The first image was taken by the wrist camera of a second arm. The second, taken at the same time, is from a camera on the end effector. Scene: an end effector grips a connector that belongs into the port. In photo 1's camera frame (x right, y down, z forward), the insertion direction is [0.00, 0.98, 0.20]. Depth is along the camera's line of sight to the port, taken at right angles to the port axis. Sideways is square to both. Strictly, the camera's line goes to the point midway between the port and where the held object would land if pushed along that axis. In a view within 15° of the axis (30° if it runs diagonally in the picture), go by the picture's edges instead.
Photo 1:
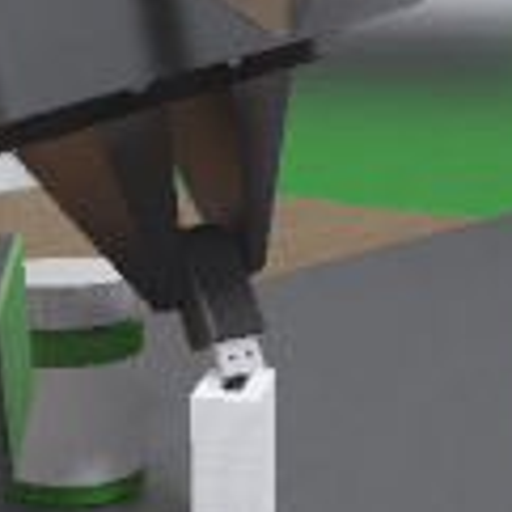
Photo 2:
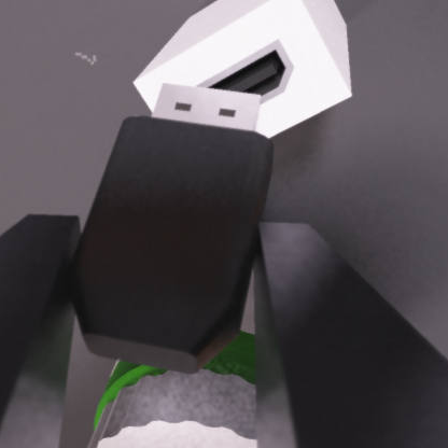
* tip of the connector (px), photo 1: (240, 374)
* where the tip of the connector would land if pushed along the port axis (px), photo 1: (240, 379)
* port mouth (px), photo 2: (239, 88)
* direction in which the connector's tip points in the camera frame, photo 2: [0.22, -0.83, 0.52]
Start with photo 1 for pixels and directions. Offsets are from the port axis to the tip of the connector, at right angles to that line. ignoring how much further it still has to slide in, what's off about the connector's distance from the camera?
it's too far
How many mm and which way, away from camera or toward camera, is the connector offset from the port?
3.7 mm away from the camera.
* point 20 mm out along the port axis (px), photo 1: (234, 305)
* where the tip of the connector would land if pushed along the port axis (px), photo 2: (213, 96)
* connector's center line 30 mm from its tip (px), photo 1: (204, 263)
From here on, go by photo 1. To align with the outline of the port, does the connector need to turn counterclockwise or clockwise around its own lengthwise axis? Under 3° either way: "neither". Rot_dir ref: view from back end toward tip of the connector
counterclockwise
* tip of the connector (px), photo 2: (211, 98)
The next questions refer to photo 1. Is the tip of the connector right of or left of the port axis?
right
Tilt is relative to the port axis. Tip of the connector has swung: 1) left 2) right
2
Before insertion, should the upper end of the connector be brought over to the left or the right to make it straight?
right
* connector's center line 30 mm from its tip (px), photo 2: (161, 280)
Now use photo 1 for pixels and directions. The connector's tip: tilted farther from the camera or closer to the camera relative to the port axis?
closer
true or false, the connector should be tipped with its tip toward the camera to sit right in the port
false
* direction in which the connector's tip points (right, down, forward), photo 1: [0.32, 0.94, -0.16]
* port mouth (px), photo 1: (234, 383)
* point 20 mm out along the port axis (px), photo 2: (219, 140)
